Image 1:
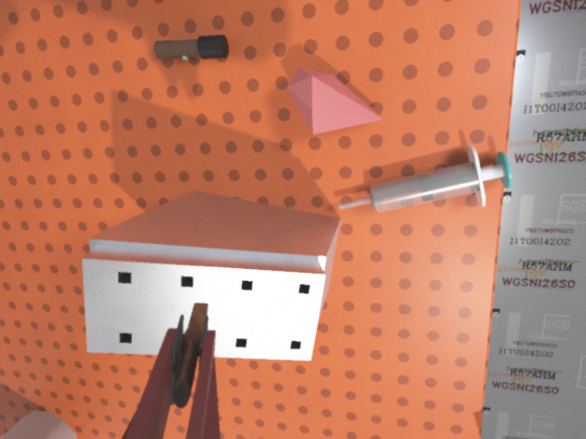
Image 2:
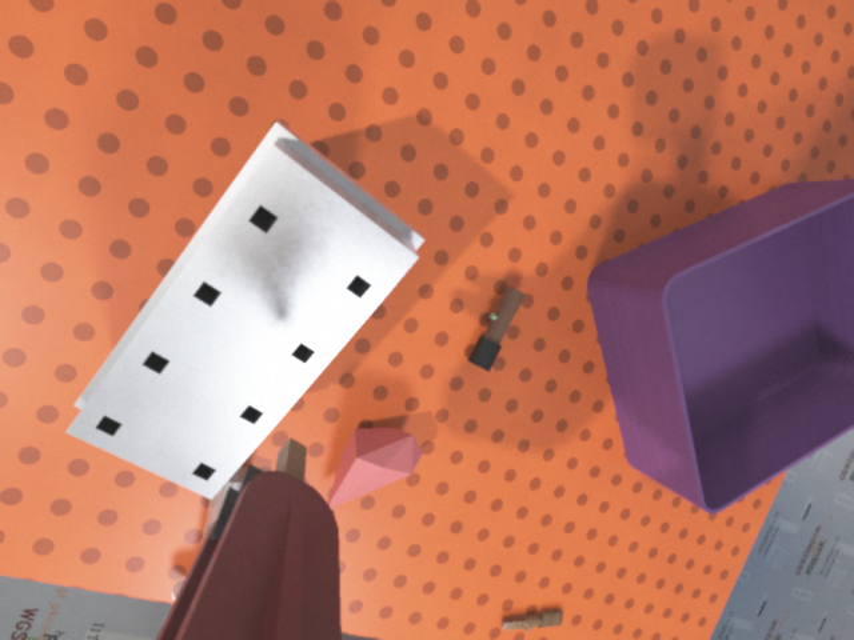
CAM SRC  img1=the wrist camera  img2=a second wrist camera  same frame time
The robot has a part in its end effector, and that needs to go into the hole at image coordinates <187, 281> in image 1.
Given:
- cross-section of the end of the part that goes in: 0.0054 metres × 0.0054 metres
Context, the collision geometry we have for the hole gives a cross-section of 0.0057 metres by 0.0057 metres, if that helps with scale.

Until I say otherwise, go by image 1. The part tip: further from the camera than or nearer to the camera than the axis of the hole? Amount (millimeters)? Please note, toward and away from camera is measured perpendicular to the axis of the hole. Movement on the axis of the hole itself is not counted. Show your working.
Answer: Image 1: tip at (201, 306), hole at (187, 281)
Image 2: tip at (293, 444), hole at (303, 353)
Let g be the gap along the axis, d the offset away from image 1's camera, and s the offset to the right in image 1
s ≈ 8.6 mm
In image 1 it looks 7.5 mm out along the axis: 0.49 g + 0.87 d - 0.04 s = 7.5
In image 2 it looks 24.4 mm out along the axis: 0.49 g - 0.58 d + 0.66 s = 24.4
Solving: g = 29.3 mm, d = -7.5 mm
So: Nearer, 7.5 mm
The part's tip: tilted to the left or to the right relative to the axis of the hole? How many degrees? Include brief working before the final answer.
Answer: Tip at (201, 306)
30 mm back along its center line: (189, 358)
If it were straight, that would be at (189, 358)
The difference has a component of 0.1 px to the right
At about 3.24 px/mm, that's 0.1 / 3.24 = 0.0 mm
Its rear end leans asin(0.0 / 30) = 0° that way
So: 0 deg
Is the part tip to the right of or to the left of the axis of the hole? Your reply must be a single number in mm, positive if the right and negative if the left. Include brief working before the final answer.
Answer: Tip at (201, 306), hole at (187, 281)
Gap along the axis ≈ 29.5 mm
Pushed straight in, it lands at (209, 271)
Its miss has a component of 19.0 px to the right
Scale that way ≈ 2.21 px/mm
Offset = 19.0 / 2.21 = 8.6 mm
So: 8.6
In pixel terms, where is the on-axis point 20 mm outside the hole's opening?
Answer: (179, 304)
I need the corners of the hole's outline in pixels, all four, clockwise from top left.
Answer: (181, 275), (193, 276), (193, 287), (180, 286)
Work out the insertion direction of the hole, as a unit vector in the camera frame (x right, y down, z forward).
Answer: [-0.10, -0.32, 0.94]
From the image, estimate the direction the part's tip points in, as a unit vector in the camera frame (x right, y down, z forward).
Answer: [-0.10, -0.32, 0.94]
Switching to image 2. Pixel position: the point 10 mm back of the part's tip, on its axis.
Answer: (290, 470)
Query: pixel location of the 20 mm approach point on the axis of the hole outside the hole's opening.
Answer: (299, 388)
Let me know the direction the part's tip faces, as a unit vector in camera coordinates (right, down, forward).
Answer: [-0.15, -0.43, 0.89]
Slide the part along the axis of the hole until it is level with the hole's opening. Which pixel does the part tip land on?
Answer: (299, 385)
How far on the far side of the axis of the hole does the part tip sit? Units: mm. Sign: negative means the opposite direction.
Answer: 11.5
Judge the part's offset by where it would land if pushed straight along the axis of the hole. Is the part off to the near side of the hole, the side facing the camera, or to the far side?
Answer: far
